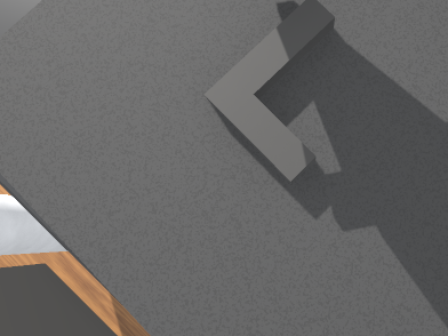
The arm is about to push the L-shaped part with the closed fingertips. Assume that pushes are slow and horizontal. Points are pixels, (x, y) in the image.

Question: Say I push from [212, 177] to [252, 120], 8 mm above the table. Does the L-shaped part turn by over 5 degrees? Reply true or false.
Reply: false
